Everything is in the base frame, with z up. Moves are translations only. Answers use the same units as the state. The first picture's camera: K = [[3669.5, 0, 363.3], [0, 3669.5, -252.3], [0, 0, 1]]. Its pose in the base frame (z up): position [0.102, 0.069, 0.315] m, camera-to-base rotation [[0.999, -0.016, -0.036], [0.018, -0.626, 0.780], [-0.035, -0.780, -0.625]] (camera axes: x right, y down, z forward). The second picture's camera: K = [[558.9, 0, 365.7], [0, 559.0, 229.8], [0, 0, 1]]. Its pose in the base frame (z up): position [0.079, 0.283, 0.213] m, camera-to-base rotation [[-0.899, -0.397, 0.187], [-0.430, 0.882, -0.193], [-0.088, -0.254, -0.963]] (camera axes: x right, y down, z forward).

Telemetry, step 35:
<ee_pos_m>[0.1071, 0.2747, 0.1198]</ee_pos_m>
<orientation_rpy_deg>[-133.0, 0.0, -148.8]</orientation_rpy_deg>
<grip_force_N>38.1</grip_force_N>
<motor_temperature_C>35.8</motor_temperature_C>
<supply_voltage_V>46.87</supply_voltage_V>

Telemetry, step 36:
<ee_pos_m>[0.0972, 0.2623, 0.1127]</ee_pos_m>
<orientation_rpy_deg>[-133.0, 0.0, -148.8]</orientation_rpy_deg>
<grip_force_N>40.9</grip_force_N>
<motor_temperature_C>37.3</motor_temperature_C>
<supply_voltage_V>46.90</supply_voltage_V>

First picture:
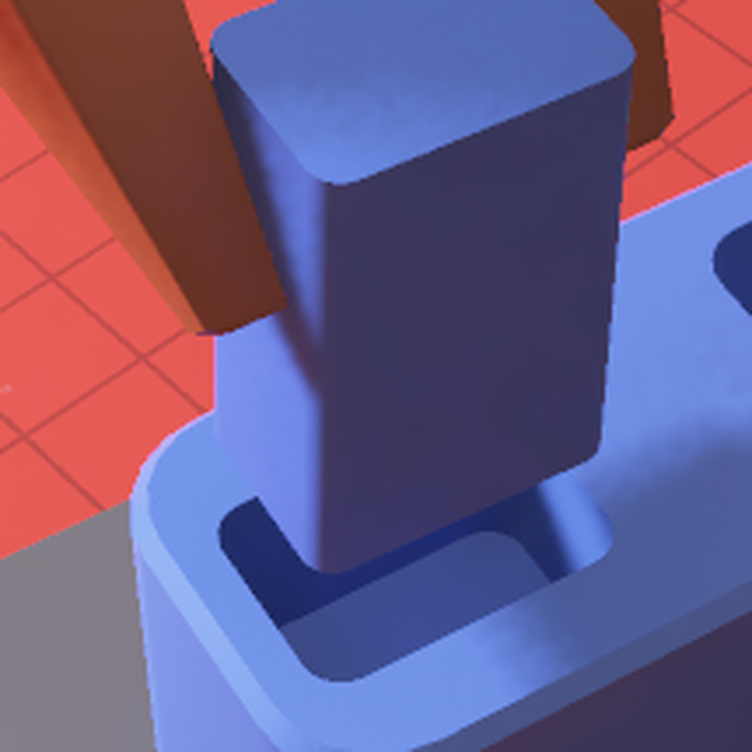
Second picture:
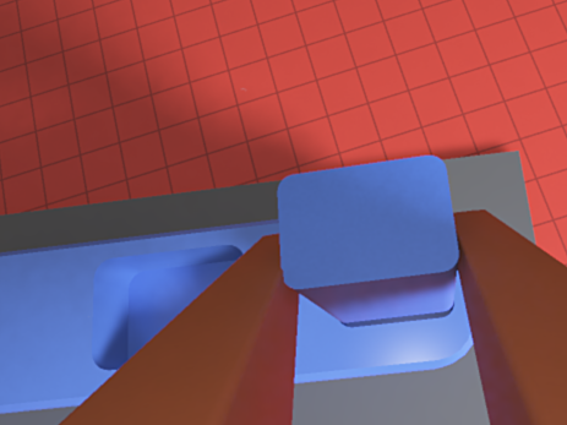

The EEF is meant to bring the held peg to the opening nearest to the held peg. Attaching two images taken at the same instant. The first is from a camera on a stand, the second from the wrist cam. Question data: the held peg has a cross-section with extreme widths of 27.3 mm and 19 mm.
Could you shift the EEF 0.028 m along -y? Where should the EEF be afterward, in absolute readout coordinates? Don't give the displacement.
[0.0972, 0.2343, 0.1127]
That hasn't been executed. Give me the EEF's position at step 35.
[0.1071, 0.2747, 0.1198]
